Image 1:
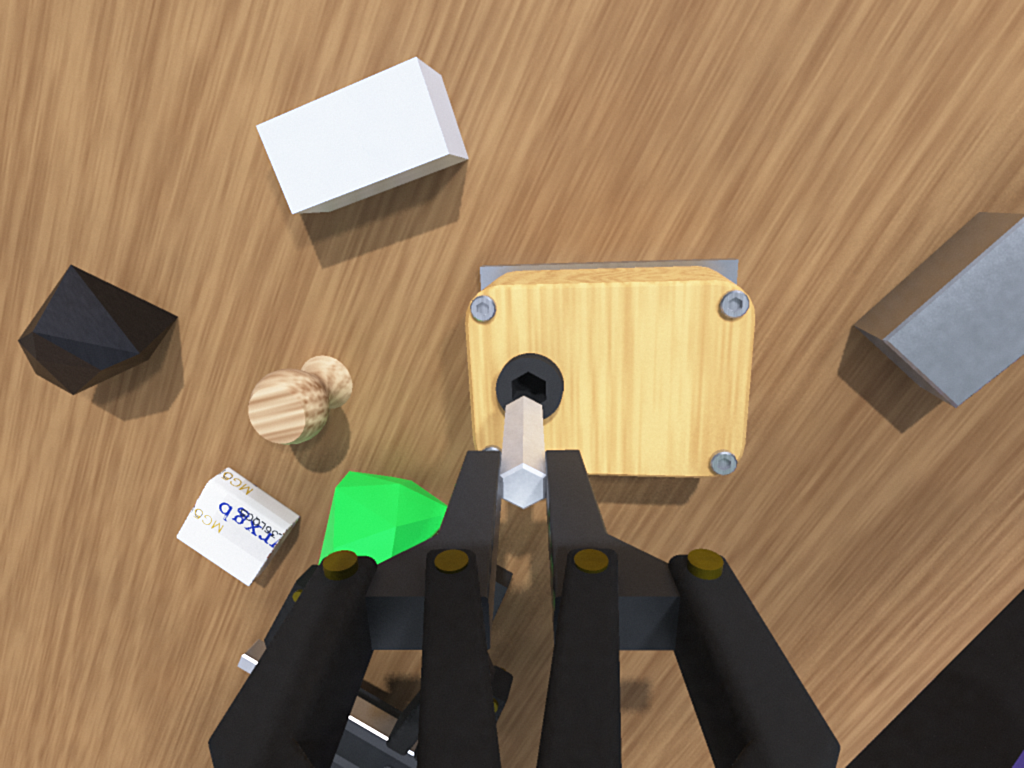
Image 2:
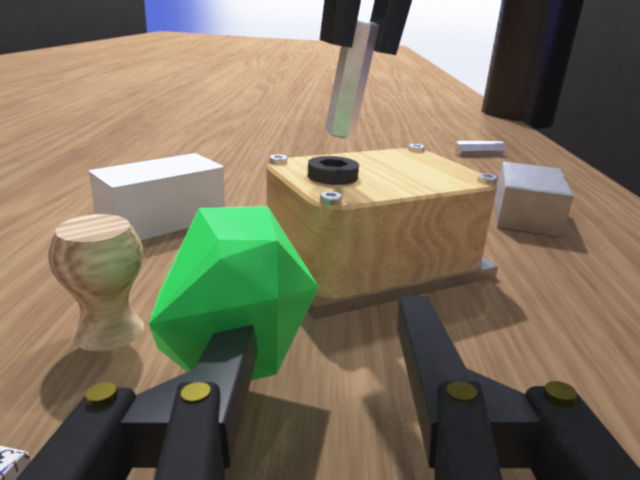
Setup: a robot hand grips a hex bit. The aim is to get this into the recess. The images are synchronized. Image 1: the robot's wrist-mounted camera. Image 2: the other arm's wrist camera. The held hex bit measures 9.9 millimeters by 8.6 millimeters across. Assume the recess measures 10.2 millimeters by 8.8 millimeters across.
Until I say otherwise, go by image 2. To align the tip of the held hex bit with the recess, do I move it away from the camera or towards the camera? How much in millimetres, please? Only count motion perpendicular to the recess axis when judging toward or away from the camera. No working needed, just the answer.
Away, 2.3 mm
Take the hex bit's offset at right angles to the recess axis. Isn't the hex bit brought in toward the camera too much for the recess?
Yes
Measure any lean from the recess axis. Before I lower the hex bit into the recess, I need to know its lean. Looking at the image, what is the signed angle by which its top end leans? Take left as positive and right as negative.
-8°
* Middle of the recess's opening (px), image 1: (528, 390)
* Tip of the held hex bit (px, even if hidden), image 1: (524, 413)
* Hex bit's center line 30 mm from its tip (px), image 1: (523, 476)
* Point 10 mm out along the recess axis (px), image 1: (523, 403)
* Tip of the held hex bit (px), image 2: (339, 134)
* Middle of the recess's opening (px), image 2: (333, 162)
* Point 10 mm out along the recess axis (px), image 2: (335, 133)
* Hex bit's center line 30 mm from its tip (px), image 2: (359, 36)
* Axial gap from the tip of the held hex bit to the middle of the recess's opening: 10.1 mm
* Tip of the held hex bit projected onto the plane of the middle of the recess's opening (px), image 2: (337, 165)
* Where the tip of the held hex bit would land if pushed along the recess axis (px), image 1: (529, 400)
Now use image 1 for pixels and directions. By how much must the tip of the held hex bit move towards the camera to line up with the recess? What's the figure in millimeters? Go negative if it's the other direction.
2.5
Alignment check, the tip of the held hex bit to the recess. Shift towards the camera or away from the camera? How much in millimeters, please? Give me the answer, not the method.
Towards, 2.5 mm
